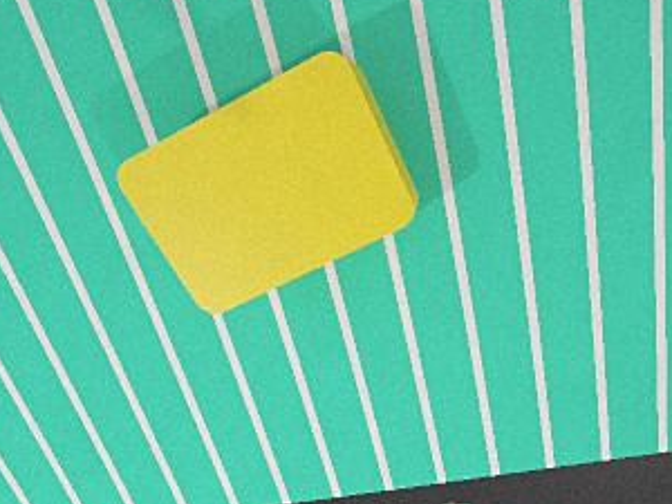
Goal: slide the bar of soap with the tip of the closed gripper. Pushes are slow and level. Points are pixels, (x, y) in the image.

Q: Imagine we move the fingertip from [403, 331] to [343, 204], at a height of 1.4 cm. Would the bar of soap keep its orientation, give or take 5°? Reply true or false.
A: false
